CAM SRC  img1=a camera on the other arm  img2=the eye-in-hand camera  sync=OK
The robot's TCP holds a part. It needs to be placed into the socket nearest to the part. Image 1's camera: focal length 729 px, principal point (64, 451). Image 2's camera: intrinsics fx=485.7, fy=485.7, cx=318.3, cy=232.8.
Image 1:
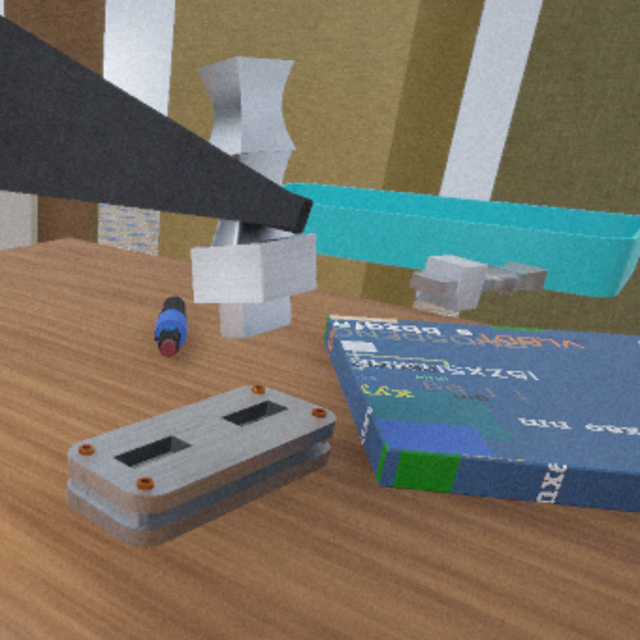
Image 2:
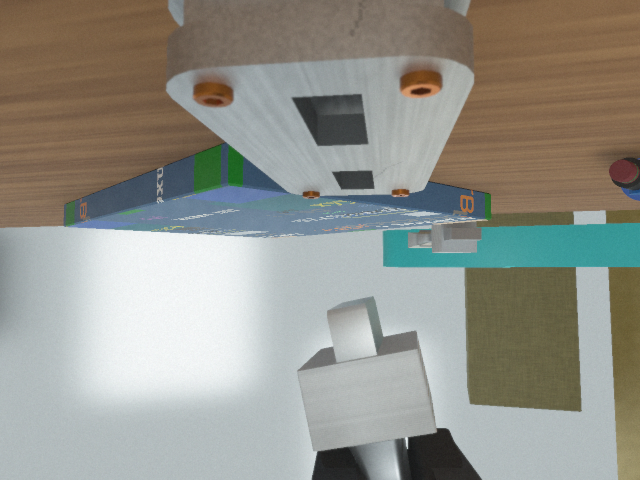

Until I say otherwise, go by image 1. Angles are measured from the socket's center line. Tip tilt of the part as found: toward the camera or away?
As found, the tip is tilted 7° toward the camera.

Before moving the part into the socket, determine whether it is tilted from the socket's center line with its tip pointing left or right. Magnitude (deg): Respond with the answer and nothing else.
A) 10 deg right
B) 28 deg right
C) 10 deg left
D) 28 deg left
A

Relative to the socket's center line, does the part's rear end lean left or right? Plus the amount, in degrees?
Left, 10 deg

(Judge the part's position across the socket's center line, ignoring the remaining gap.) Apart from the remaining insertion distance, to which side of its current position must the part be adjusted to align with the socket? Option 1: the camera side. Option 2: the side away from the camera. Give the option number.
2

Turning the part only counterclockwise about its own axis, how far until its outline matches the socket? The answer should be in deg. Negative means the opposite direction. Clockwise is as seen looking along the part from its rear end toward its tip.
-3

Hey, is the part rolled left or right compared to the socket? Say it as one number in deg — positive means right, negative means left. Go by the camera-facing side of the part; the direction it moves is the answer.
3

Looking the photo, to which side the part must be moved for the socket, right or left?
Right

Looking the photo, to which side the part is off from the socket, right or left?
Left

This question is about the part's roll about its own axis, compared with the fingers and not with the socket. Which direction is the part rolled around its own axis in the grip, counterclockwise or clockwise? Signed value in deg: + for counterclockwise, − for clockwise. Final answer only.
11
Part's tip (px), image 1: (256, 330)
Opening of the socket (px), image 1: (255, 413)
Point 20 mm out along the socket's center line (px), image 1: (265, 346)
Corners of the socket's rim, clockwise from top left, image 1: (220, 417), (268, 400), (289, 408), (241, 427)
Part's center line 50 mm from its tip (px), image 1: (248, 128)
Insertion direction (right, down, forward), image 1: [-0.01, 0.89, 0.46]
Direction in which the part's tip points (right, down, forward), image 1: [0.12, 0.95, 0.30]
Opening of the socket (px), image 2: (355, 181)
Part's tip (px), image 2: (352, 302)
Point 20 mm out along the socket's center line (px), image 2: (355, 274)
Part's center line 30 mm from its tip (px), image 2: (386, 455)
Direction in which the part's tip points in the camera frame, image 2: [-0.21, -0.97, 0.10]
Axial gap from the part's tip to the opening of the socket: 25.6 mm
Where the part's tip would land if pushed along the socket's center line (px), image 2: (351, 176)
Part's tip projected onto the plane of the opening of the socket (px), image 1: (244, 418)

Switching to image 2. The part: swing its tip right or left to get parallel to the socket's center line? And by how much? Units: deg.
Right, 12 deg

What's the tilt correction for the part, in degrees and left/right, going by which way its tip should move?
12° right
